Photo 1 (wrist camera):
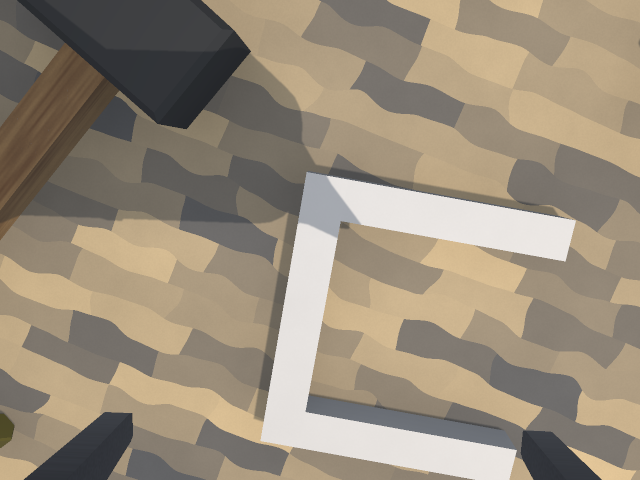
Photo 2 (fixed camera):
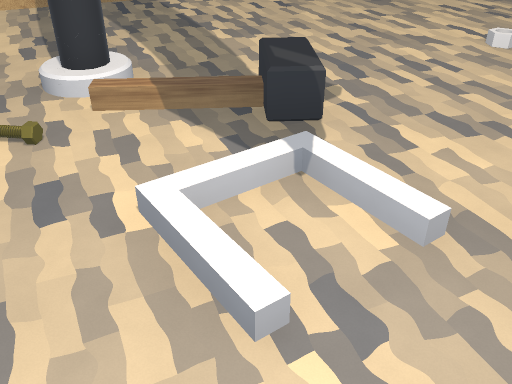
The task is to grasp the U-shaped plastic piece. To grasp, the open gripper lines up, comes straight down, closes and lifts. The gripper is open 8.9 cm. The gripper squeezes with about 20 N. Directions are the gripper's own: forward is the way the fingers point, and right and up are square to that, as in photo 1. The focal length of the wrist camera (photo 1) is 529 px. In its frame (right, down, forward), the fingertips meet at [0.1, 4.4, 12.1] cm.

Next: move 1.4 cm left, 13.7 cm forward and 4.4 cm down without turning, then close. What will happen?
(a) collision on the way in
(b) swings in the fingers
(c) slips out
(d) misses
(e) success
e

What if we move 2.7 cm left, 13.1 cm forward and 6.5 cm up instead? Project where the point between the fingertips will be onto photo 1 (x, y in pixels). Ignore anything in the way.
[276, 149]

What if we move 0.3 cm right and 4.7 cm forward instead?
[338, 356]
